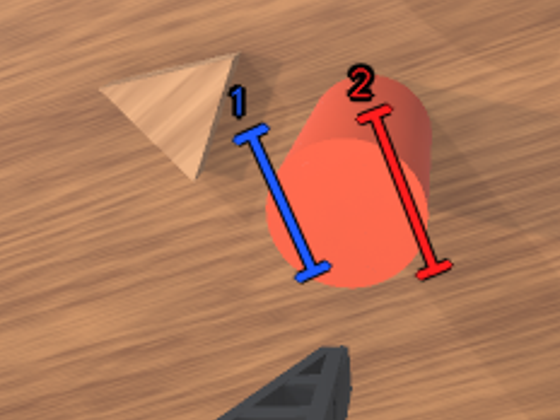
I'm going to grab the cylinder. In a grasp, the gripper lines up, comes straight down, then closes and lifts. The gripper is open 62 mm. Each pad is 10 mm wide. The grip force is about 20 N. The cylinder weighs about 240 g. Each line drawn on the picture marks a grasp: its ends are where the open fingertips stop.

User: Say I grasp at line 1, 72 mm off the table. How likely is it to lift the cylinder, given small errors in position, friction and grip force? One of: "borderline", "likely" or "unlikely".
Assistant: unlikely
